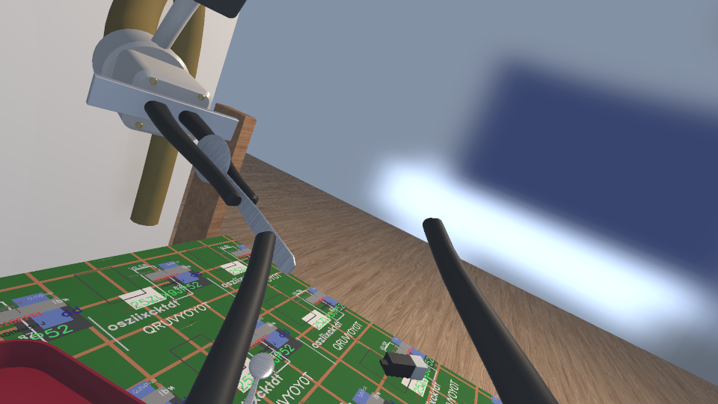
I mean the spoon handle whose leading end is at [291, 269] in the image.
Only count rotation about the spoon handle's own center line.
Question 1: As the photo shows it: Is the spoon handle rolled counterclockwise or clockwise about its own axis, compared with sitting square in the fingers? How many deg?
clockwise, 15°
